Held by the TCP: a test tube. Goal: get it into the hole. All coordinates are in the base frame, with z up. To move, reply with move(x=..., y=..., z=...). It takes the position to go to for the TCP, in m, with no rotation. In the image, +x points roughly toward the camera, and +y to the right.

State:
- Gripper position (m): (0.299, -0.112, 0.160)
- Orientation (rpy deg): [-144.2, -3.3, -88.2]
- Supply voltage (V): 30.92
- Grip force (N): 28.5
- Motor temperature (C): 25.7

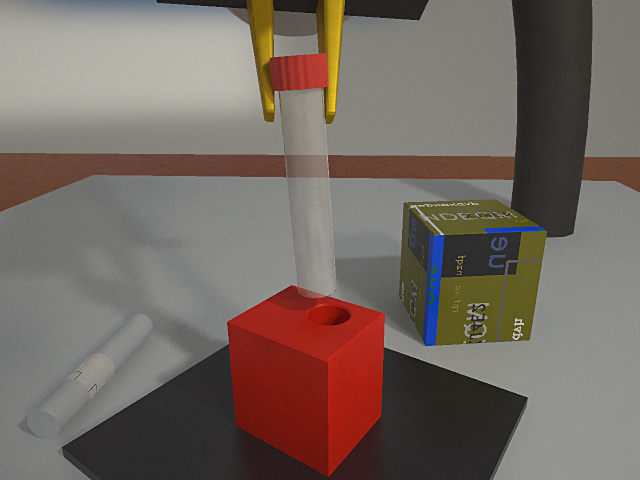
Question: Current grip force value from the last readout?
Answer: 28.5 N
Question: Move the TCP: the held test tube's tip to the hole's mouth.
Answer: move(x=0.304, y=-0.107, z=0.150)
